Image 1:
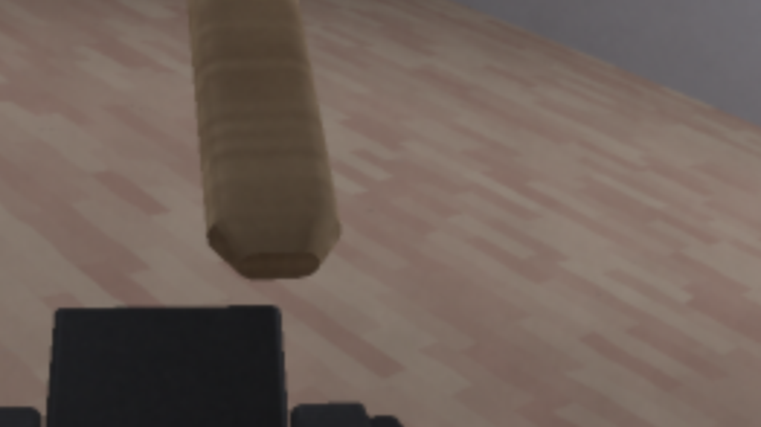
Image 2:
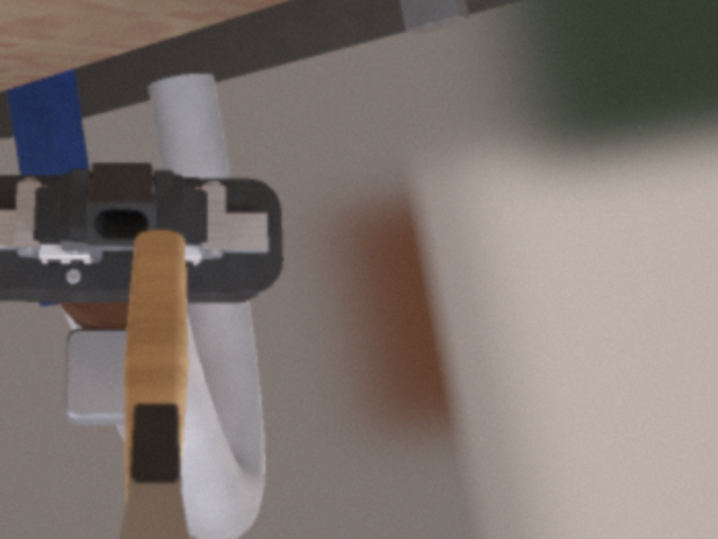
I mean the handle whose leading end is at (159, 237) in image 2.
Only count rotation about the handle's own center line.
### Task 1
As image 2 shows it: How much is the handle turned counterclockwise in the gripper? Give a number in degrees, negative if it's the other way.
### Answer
0

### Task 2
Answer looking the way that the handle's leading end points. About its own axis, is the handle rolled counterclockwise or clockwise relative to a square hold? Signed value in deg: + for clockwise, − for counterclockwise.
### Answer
0

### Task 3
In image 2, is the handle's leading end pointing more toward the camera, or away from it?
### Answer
Away
